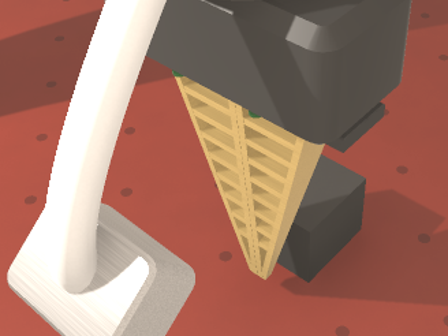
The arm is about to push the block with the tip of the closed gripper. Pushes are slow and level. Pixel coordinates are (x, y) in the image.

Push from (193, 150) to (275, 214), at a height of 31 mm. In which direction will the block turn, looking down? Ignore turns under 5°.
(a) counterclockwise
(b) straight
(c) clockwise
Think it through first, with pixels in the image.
In the image, it goes mostly right.
The center of mass is at (311, 215). Projected to the push's height, it's at (312, 195).
The push's line passes below the center of mass.
Pushing right, below the center of mass, turns it counterclockwise.
Answer: a
